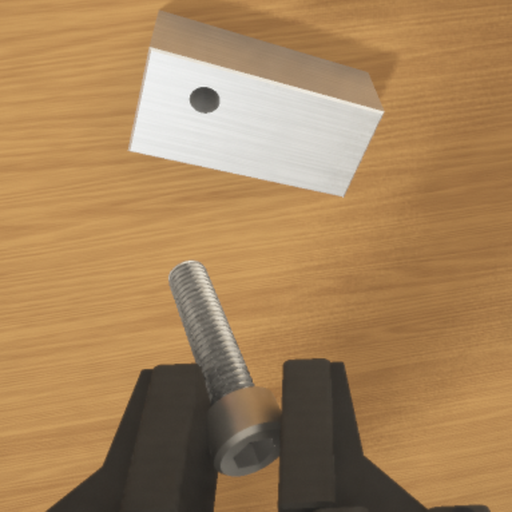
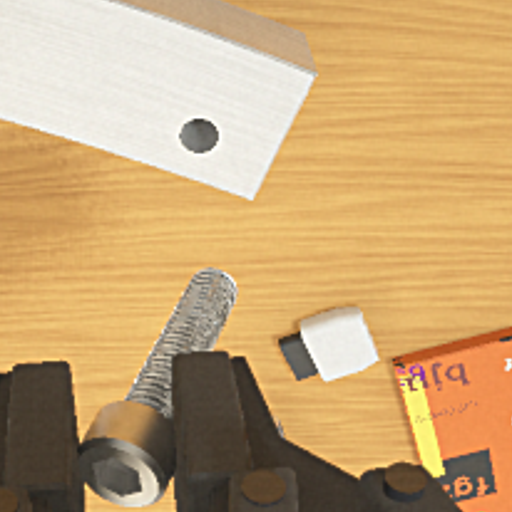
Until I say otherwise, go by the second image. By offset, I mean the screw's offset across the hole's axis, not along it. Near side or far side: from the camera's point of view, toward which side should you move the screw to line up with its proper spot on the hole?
Far side
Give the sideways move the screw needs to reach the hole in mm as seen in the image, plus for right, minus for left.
-2.4 mm
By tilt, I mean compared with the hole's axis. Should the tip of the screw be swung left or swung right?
It should be swung left.
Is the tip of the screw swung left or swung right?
It's swung right.
